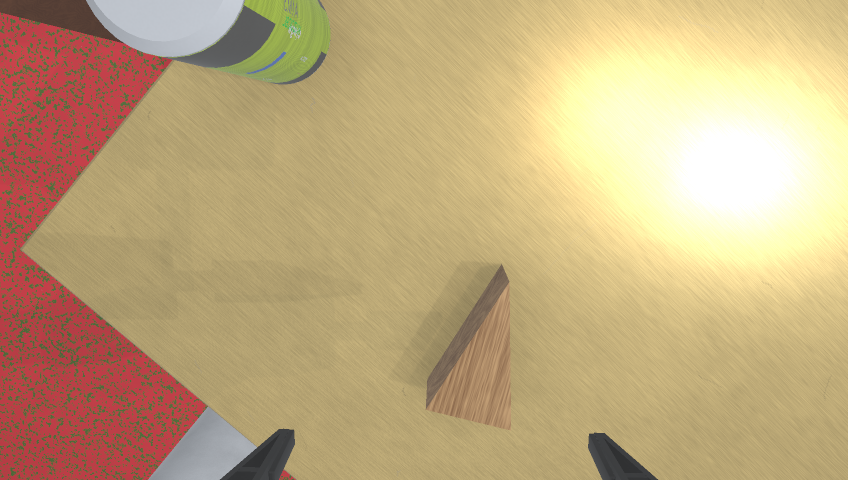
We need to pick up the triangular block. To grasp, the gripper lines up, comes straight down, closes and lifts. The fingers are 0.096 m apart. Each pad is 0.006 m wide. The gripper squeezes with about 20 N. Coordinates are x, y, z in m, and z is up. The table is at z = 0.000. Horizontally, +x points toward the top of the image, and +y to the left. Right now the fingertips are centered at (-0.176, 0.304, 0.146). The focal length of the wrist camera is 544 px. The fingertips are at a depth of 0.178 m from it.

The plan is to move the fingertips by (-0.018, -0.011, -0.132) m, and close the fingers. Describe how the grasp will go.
It's held firmly, and lifts cleanly.

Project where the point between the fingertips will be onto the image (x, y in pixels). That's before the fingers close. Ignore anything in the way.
(460, 336)

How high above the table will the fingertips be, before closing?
0.013 m

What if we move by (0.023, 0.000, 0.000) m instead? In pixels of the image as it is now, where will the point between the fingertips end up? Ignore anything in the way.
(440, 373)

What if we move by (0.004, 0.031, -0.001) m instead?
(345, 425)

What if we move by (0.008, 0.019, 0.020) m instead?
(375, 449)

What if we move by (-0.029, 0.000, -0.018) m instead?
(439, 479)

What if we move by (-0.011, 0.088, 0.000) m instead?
(177, 462)

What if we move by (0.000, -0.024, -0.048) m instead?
(498, 373)

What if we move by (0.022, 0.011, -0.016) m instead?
(408, 356)

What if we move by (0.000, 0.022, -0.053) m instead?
(388, 366)
